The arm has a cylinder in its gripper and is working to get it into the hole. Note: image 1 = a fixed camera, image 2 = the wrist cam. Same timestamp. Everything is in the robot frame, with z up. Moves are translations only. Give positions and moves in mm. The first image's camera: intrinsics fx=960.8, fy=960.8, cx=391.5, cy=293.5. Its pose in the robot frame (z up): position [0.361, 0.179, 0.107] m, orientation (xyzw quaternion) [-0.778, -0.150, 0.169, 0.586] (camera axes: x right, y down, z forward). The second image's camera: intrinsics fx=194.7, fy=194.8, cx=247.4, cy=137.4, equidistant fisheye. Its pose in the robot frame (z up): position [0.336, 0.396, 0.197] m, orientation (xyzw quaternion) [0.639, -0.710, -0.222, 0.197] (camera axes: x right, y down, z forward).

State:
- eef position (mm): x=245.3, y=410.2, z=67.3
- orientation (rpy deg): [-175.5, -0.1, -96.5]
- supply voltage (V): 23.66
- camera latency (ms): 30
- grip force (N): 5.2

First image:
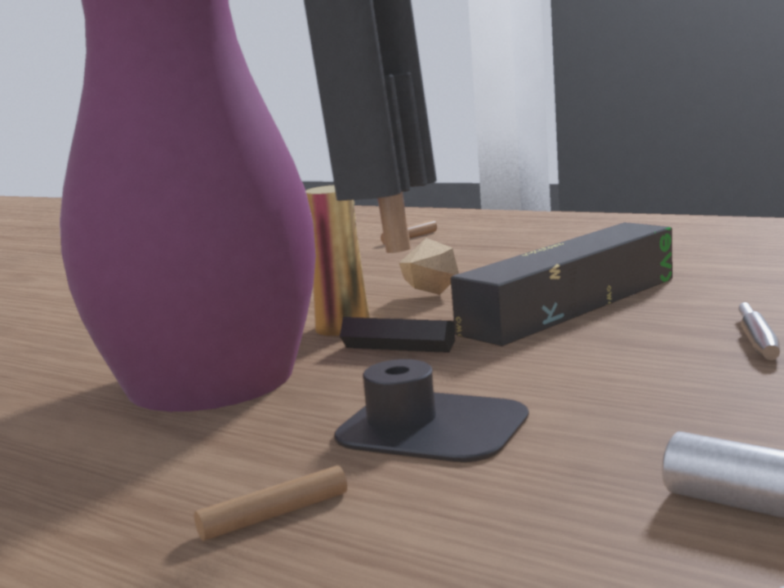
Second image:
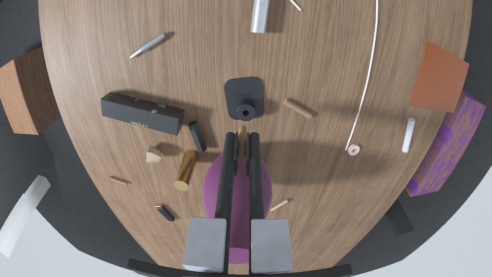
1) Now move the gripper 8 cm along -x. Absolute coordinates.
x=165.3, y=410.2, z=67.3
